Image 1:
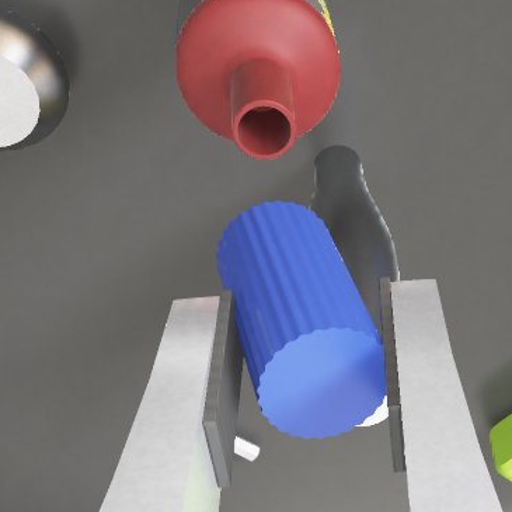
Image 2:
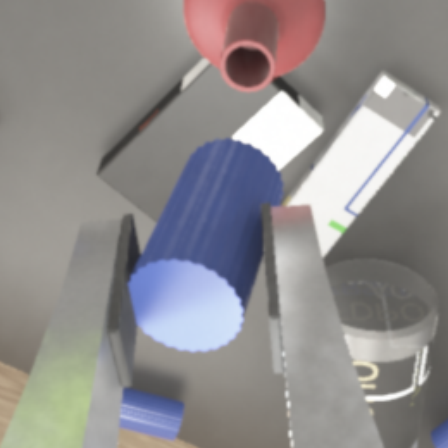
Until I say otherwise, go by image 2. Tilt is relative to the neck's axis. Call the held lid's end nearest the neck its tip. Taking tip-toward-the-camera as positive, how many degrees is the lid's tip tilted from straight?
2 degrees
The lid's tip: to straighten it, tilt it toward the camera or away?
Away, by 2°.
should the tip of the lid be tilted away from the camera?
yes
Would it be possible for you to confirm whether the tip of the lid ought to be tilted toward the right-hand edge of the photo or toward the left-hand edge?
It ought to be tilted toward the left-hand edge.
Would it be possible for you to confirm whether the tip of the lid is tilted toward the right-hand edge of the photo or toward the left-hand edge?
It is tilted toward the right-hand edge.
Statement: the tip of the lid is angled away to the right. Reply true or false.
true
